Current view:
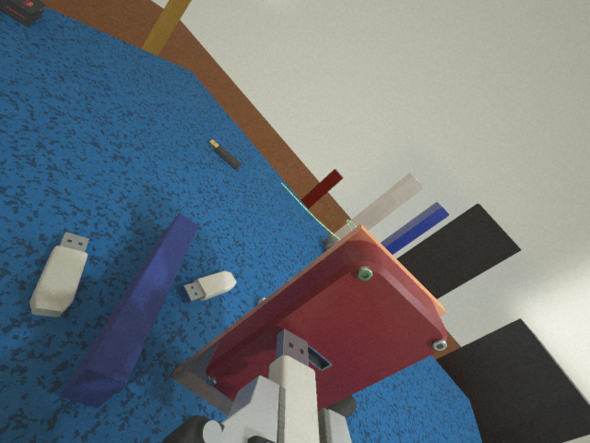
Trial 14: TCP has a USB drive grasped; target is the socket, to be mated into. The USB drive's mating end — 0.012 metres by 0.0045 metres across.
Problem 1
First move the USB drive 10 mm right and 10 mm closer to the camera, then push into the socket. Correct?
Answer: No. That move goes the wrong way. Tilt the USB drive's back end 7.3° left and 4.6° closer to the camera, pivoting on its tip. Twist it 2.8° clockwise, as seen from its back end. Move the USB drive 10 mm right and 10 mm farther from the camera. Then push it straight in.
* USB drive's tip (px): (292, 338)
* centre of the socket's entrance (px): (315, 358)
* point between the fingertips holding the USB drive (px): (293, 405)
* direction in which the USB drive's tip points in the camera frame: [0.00, -0.49, 0.87]
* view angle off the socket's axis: 50.8°
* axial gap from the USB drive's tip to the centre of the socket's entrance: 1 mm
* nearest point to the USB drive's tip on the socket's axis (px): (315, 360)
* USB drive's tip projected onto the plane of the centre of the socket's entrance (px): (292, 335)
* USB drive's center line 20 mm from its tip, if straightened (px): (284, 387)
